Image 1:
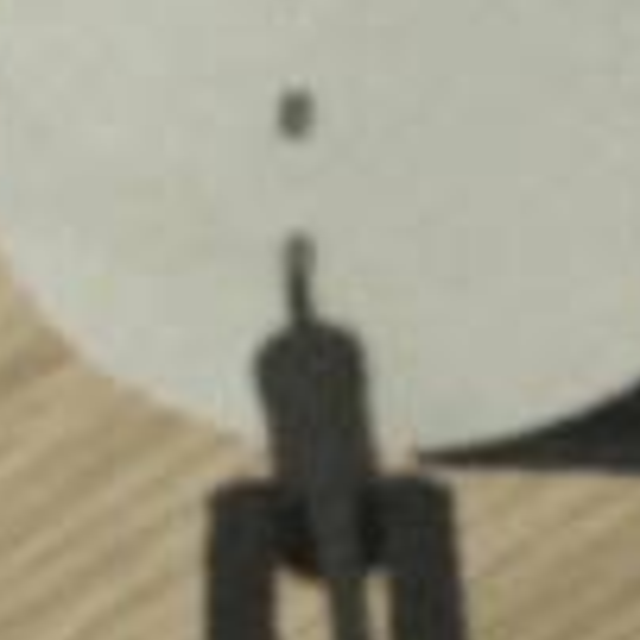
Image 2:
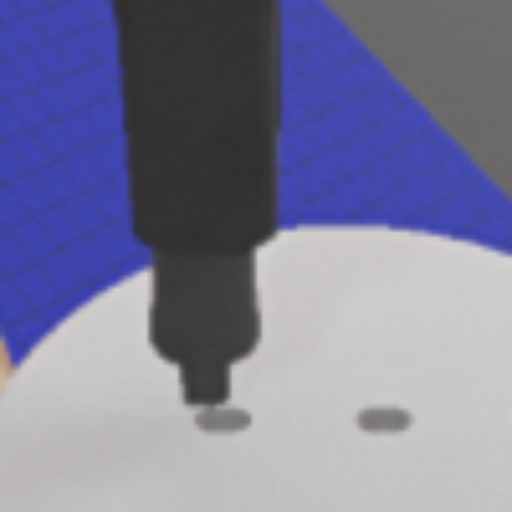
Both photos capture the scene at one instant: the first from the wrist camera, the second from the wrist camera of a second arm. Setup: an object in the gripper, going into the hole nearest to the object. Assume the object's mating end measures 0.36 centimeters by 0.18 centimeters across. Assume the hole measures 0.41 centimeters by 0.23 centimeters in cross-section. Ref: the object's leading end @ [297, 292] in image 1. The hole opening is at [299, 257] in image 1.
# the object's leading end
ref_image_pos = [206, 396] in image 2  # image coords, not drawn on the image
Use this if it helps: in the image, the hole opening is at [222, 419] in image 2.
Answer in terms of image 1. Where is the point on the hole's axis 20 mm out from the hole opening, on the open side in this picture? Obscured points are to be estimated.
[306, 479]
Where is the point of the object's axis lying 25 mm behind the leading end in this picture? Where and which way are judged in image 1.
[342, 575]
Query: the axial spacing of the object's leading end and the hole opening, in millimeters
2.2 mm
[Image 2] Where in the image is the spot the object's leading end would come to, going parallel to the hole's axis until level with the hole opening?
[207, 417]
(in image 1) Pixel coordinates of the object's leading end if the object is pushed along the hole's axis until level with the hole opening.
[297, 270]
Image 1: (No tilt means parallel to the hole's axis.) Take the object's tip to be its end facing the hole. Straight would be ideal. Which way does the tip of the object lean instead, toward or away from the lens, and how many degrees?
Away from the lens, 2°
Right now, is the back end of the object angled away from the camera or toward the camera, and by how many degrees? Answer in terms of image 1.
Toward the camera, 2 degrees
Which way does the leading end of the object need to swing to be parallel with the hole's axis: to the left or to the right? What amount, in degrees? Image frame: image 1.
Right, 5°
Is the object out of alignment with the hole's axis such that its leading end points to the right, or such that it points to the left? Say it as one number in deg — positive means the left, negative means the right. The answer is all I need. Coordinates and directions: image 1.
+5
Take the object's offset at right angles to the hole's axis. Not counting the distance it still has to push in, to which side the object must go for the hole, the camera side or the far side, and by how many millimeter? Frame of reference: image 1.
To the camera side, 1.1 mm.
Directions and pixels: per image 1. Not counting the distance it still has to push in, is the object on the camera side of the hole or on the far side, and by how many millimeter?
On the far side, 1.1 mm.
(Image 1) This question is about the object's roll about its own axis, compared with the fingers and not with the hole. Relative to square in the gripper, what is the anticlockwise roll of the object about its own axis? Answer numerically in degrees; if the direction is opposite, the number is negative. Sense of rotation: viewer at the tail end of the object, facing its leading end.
+6
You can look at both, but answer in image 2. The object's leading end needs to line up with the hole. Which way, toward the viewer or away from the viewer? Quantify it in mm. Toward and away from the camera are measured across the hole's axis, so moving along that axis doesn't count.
Toward, 0.3 mm
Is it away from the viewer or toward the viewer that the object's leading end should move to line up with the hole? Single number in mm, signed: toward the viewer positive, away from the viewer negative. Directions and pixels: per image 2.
+0.3
